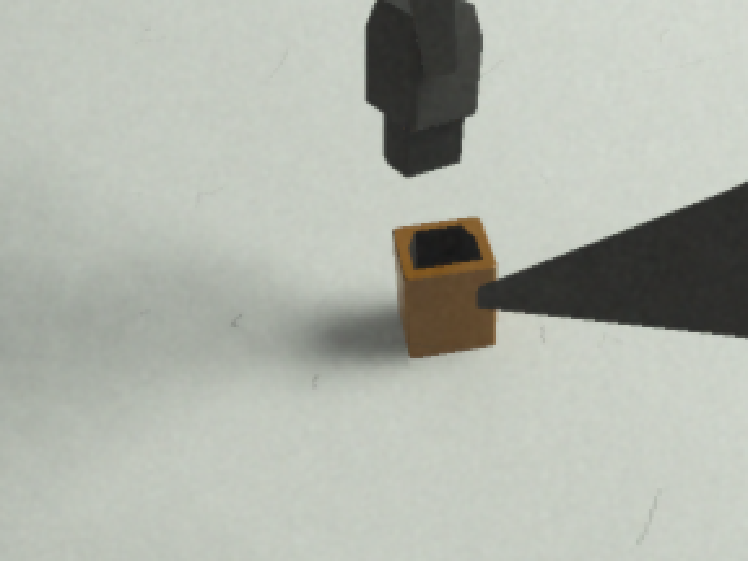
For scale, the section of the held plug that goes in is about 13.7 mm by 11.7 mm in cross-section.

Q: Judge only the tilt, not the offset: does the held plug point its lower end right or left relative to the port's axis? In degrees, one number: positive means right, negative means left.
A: -6
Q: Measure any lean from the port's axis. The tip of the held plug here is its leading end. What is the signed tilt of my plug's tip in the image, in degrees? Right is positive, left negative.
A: -6°
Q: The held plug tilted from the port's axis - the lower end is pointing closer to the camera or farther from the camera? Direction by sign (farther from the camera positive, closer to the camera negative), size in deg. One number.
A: -6
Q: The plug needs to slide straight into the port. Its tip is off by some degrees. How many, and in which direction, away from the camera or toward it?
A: 6 degrees, toward the camera.
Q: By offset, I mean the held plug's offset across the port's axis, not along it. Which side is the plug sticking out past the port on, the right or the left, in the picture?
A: left
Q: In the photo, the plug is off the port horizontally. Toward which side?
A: The left side
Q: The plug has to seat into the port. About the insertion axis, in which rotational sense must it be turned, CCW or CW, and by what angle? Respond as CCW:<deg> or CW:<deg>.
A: CW:26
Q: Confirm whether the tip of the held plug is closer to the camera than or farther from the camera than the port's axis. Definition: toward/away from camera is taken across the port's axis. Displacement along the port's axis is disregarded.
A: farther
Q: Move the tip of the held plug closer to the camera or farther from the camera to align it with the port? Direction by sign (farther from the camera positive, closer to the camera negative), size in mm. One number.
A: -10.2
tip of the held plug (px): (417, 159)
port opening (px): (443, 245)
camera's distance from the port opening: 18.6 cm
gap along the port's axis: 15.0 mm
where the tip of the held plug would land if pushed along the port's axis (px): (420, 216)
